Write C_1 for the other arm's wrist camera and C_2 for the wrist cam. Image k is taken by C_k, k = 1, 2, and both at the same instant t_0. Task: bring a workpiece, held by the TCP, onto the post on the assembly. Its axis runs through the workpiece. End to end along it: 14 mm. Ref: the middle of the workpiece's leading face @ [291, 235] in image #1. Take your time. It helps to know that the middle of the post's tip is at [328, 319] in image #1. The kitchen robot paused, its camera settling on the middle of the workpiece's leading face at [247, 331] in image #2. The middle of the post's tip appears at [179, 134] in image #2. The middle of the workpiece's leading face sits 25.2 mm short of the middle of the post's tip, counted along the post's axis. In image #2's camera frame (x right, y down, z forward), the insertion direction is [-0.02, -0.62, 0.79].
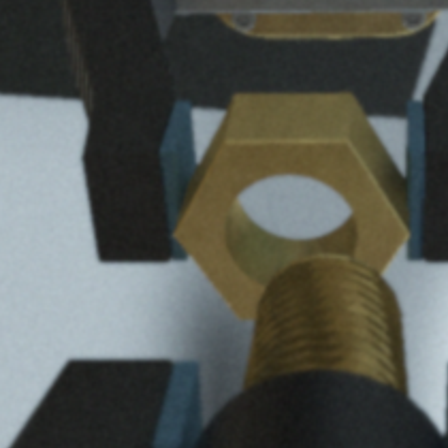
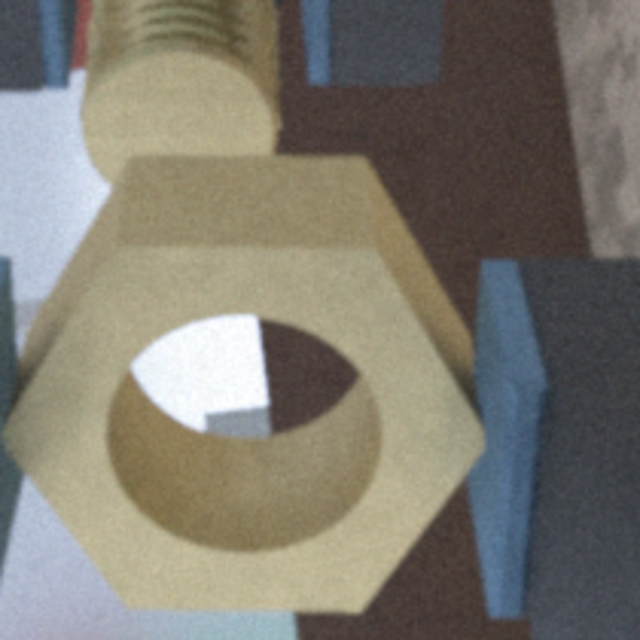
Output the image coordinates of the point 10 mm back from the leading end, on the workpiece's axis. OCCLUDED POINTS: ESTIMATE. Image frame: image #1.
[296, 197]

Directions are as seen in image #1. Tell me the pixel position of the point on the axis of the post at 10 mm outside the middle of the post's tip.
[329, 283]

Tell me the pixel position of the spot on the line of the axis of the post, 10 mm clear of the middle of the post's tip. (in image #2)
[177, 205]

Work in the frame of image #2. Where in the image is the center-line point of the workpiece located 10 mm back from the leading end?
[245, 408]

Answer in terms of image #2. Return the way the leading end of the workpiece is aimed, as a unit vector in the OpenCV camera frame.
[0.00, -0.48, 0.88]

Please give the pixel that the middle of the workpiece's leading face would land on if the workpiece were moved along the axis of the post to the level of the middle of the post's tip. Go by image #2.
[244, 132]

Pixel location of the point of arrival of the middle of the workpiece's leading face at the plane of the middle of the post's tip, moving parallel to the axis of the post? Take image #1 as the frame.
[281, 318]

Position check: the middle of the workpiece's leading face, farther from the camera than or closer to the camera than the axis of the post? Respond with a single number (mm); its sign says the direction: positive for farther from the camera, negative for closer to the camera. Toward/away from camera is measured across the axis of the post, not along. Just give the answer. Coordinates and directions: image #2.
-0.2

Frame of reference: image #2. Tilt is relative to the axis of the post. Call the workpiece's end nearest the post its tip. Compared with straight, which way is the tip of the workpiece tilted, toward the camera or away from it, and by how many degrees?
Away from the camera, 9°

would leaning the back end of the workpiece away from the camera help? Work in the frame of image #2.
yes
